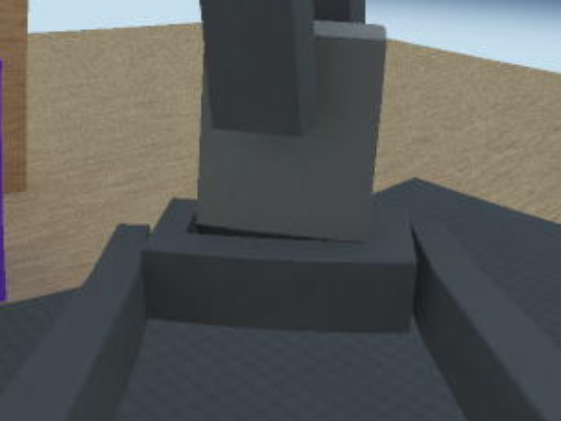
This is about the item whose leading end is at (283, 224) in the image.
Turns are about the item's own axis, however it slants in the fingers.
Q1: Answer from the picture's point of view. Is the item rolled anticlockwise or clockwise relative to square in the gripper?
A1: anticlockwise
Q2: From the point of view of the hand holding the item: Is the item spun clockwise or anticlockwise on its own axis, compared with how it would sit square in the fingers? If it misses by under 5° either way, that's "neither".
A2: anticlockwise
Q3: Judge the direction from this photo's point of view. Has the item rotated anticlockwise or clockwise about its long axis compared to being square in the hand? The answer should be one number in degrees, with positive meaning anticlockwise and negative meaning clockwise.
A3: +18.7
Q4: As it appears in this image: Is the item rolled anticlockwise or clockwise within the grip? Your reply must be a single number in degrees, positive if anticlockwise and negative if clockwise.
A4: +18.7
